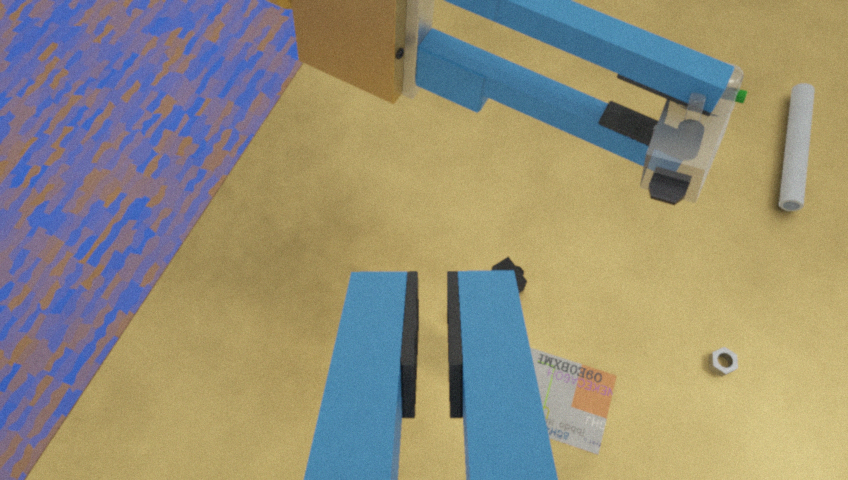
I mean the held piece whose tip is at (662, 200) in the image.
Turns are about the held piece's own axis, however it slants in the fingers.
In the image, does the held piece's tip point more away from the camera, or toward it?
Toward
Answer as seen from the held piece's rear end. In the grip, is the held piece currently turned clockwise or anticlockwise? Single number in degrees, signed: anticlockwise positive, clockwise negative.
-11
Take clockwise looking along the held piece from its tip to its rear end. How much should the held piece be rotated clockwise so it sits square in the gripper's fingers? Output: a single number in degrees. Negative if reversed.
11
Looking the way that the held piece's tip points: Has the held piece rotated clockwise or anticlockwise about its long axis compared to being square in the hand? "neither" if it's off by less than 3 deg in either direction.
Clockwise
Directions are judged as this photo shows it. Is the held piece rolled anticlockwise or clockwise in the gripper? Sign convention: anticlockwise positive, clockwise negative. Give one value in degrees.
11
